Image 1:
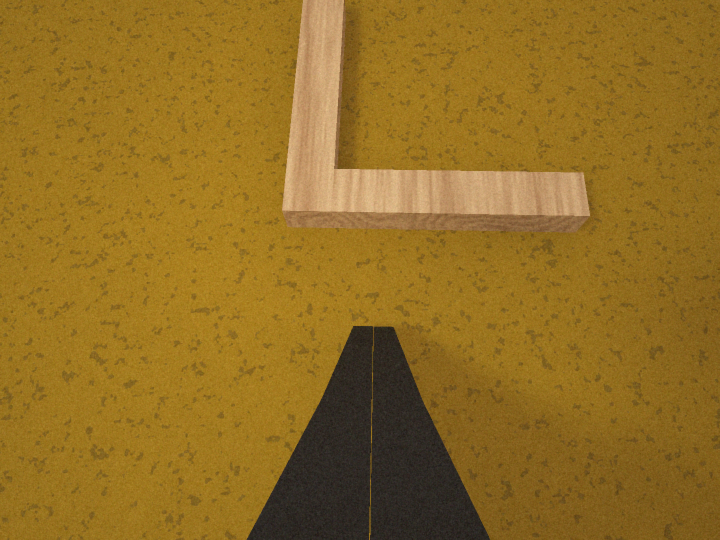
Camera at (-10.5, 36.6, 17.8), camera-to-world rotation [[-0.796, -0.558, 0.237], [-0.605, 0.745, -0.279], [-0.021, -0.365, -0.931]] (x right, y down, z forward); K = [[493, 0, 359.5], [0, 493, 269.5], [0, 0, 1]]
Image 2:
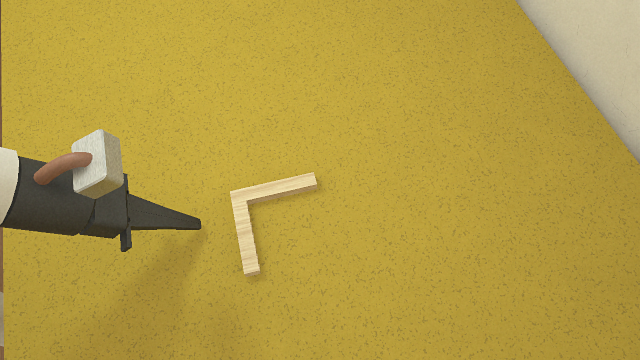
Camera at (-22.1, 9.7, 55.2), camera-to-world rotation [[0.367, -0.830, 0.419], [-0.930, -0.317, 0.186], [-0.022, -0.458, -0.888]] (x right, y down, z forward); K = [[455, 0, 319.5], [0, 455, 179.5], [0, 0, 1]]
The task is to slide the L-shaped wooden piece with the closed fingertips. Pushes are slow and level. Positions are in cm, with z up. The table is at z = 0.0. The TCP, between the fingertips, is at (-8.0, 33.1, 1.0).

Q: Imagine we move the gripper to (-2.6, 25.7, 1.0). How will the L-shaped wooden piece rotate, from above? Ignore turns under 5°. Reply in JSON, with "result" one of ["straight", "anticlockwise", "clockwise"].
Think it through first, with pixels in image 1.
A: The push goes from (373, 331) to (375, 116).
In image 1, it goes mostly up.
The center of mass is at (377, 144).
The push's line passes through the center of mass.
Pushing up, through the center of mass, slides it with almost no turn.
Answer: {"result": "straight"}
